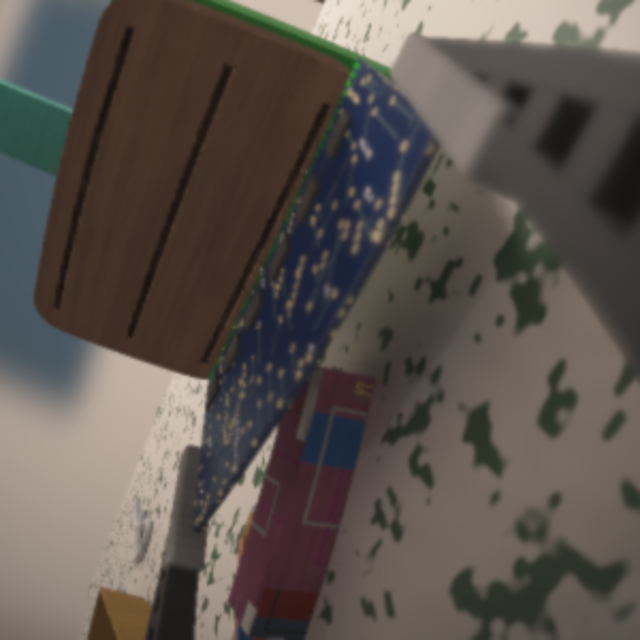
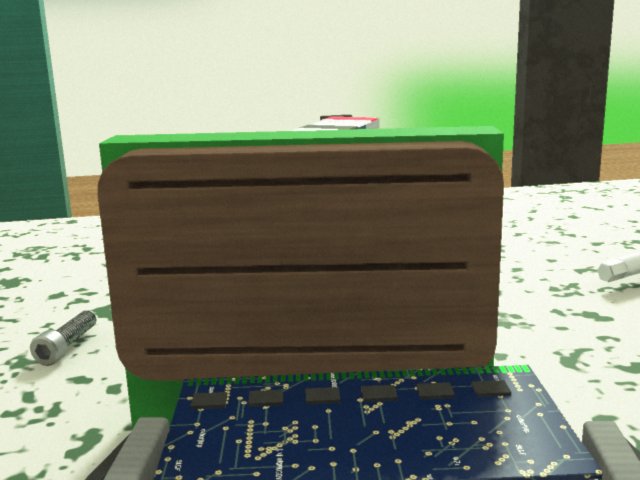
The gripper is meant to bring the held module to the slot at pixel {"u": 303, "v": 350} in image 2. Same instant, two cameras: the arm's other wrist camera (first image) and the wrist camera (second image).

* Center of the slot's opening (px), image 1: [255, 256]
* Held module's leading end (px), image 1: [275, 245]
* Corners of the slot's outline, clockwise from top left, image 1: [320, 110], [327, 113], [208, 360], [202, 358]
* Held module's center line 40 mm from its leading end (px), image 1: [283, 365]
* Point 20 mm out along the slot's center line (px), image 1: [253, 303]
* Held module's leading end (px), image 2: [357, 374]
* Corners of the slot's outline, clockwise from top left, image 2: [152, 349], [457, 345], [457, 351], [153, 355]
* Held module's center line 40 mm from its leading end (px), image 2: [373, 461]
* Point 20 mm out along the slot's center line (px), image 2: [300, 383]
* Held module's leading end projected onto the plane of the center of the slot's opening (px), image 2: [356, 348]
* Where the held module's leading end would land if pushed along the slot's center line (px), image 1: [275, 210]
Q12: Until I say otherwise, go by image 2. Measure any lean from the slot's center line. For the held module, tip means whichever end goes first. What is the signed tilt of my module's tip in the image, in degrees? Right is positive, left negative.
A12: -4°
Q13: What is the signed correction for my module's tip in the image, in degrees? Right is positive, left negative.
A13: 4°
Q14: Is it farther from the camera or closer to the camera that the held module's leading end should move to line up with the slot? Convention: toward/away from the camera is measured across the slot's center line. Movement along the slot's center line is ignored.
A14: Farther
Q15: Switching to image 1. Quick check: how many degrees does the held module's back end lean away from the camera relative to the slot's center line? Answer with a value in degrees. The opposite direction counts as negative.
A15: -3
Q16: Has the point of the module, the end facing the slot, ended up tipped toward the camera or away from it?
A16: Away from it
